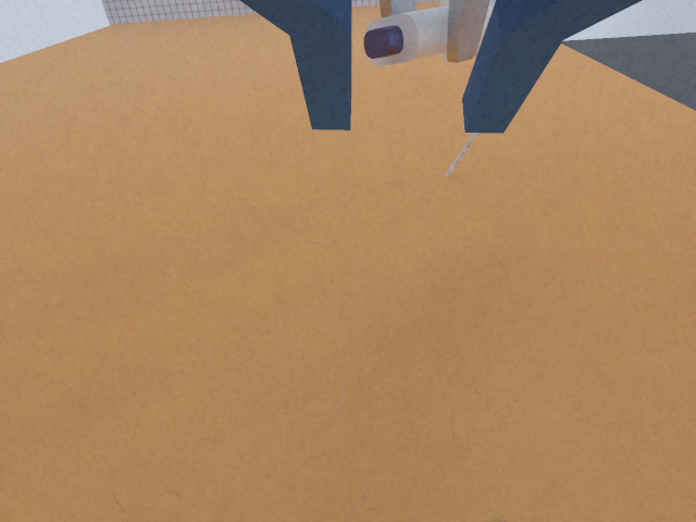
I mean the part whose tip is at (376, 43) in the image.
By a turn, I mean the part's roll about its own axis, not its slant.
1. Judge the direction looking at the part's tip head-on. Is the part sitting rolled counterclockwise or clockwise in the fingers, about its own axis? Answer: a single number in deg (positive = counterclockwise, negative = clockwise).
12

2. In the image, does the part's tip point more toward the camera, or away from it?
Toward

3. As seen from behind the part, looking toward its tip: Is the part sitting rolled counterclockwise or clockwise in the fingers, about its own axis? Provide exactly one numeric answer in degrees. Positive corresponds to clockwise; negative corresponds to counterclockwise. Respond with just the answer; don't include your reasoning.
12
